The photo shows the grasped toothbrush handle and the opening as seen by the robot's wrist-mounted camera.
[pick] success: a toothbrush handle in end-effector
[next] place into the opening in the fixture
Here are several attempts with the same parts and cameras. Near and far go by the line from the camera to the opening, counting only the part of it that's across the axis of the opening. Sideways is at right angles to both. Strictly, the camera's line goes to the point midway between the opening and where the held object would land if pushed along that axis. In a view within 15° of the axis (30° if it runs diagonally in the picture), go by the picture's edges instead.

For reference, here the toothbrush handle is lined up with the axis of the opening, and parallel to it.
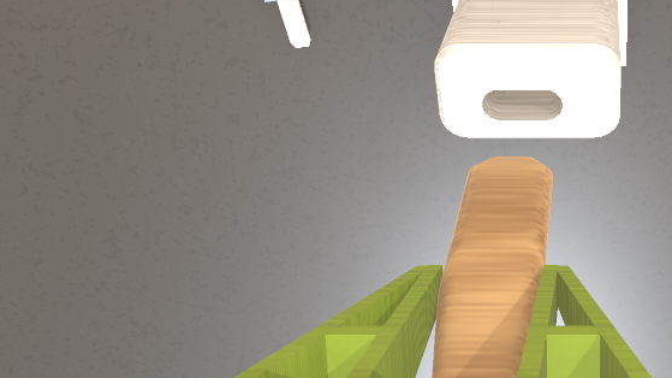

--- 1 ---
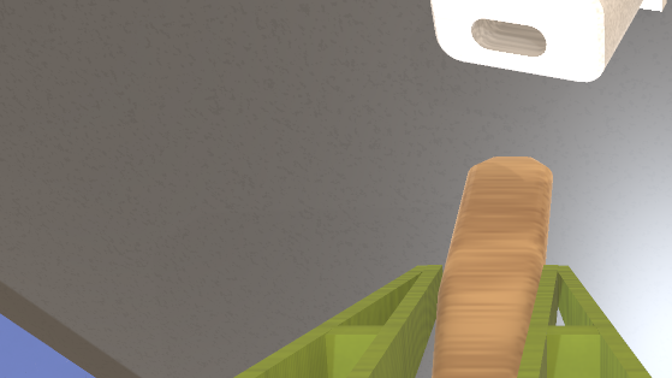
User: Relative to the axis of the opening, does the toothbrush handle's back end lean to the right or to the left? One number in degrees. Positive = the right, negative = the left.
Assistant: 12
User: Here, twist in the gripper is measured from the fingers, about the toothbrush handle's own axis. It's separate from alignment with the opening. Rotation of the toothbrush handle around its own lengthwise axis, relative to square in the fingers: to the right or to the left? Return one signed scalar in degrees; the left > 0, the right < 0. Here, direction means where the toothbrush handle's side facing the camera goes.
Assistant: 0
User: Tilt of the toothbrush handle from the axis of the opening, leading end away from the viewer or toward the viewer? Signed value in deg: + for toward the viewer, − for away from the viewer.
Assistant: -15
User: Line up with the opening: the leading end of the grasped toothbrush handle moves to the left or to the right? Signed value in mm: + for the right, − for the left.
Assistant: -15.3

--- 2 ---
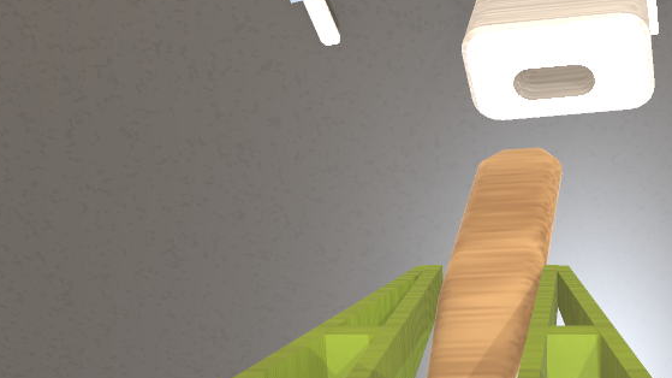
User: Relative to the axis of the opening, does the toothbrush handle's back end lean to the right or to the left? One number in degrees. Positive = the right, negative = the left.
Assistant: -3
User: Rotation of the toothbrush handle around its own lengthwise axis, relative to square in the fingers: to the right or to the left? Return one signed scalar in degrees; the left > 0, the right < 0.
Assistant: 7
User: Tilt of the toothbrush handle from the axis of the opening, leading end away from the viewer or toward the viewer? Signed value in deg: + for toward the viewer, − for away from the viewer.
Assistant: 2
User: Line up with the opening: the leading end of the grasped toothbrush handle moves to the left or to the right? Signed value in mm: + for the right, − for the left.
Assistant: 4.3

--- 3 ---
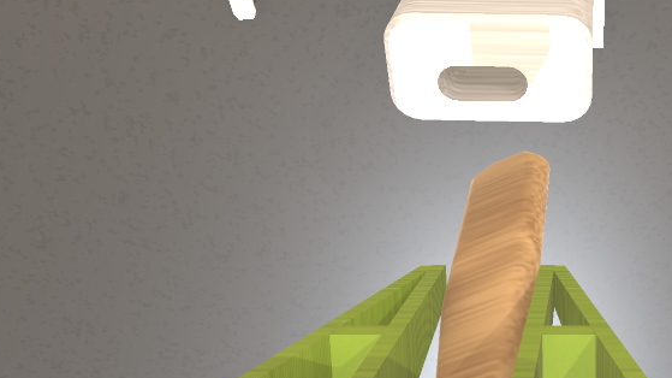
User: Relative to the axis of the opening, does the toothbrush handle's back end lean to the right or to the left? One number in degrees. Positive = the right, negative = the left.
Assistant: 0
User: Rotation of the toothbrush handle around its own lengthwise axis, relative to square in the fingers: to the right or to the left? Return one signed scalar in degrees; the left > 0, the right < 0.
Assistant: 26
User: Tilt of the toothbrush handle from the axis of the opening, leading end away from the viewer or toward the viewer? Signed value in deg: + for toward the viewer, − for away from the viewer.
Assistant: 0
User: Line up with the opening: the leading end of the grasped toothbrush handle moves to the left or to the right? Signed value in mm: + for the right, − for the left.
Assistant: -8.7

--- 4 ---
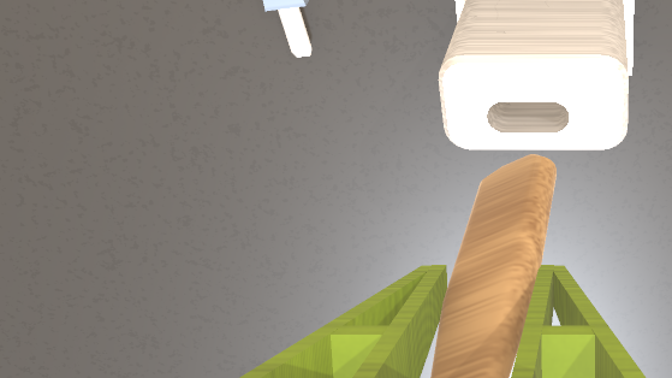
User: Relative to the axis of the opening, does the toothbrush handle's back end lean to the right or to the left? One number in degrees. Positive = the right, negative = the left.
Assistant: -3
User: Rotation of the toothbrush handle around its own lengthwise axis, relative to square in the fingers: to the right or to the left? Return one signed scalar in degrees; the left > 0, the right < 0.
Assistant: 28
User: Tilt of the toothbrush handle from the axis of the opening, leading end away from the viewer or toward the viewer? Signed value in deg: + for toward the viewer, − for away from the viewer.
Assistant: -1
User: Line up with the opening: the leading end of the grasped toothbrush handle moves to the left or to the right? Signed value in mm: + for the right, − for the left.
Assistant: 0.0

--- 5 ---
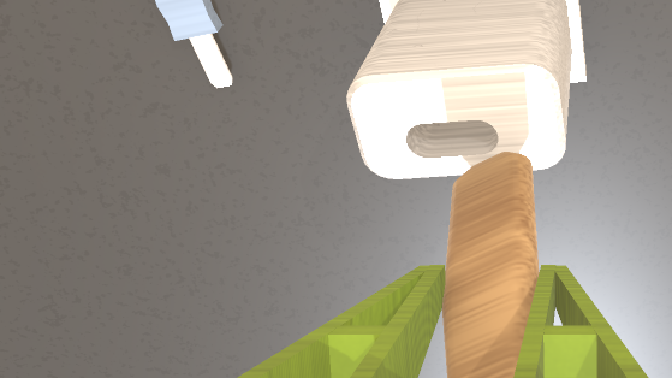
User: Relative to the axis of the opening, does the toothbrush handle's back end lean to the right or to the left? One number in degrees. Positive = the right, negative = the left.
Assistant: 6
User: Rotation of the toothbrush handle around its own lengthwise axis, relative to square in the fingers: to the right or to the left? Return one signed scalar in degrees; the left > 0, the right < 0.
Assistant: 25
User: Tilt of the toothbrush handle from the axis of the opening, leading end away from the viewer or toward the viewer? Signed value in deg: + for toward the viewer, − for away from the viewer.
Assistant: -2
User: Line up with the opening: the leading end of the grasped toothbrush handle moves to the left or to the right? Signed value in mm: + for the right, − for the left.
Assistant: -8.6

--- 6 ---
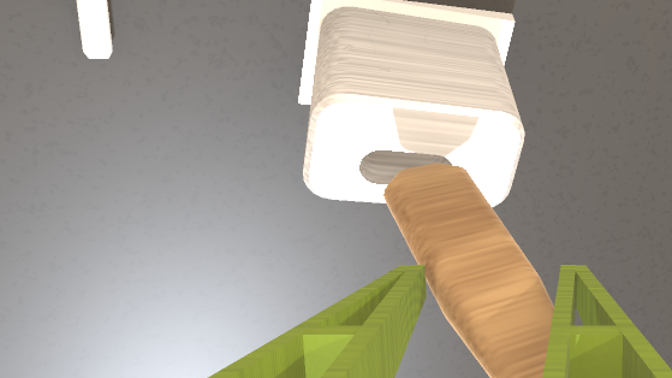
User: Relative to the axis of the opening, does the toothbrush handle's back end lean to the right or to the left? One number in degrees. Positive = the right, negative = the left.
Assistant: 15
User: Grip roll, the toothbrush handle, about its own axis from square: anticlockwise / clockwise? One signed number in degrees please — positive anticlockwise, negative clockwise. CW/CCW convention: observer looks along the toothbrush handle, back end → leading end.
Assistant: -6
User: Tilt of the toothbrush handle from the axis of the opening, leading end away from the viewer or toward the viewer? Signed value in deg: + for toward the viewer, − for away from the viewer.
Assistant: 0
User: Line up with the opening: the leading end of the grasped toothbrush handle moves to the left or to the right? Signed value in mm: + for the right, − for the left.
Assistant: -2.3

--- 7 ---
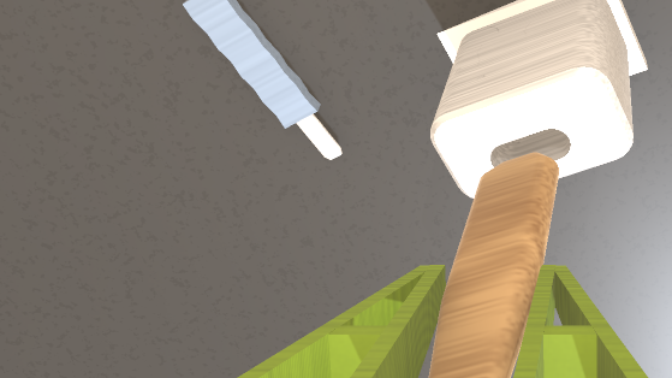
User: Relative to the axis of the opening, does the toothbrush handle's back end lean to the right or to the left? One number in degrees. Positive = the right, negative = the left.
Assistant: -3
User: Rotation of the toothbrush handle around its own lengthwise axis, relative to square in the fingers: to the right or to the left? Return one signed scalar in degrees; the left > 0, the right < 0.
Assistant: 23
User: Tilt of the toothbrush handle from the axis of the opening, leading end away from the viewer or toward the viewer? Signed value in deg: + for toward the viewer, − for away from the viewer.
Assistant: 1
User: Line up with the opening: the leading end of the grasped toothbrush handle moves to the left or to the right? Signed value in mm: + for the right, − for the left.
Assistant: 1.2
